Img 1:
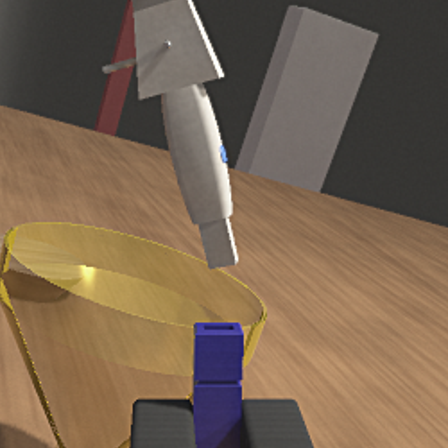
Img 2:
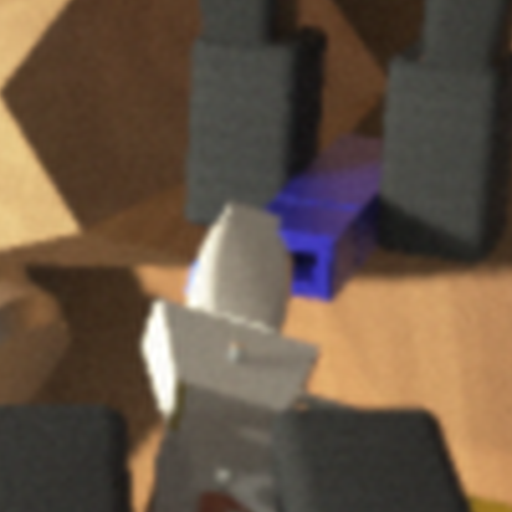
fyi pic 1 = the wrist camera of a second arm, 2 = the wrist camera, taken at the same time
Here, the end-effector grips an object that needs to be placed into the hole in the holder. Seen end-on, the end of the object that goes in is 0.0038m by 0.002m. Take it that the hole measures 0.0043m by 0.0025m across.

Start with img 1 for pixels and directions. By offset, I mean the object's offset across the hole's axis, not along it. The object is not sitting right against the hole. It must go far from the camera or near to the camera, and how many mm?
Far from the camera, by 7.2 mm.
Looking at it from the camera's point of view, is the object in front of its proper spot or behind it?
front
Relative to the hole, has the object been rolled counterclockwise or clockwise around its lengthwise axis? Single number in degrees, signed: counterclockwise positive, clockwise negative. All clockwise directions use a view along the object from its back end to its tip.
-15
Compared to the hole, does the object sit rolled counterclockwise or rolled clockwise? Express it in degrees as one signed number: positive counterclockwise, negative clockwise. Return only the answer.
-15
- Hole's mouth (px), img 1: (218, 327)
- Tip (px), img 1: (223, 265)
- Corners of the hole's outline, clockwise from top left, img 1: (203, 324), (232, 324), (233, 329), (204, 329)
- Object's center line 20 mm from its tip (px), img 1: (188, 116)
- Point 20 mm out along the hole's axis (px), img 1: (221, 191)
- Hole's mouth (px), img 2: (288, 265)
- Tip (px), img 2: (250, 219)
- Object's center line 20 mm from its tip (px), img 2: (235, 324)
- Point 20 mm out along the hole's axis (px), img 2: (208, 354)
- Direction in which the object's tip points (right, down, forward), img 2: [0.11, -0.37, 0.92]
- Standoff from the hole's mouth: 11.1 mm
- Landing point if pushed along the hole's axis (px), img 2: (293, 177)
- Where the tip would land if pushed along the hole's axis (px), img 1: (221, 342)
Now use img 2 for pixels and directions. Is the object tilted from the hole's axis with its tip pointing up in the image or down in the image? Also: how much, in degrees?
Up, 1 deg
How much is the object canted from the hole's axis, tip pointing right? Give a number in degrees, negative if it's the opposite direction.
-15
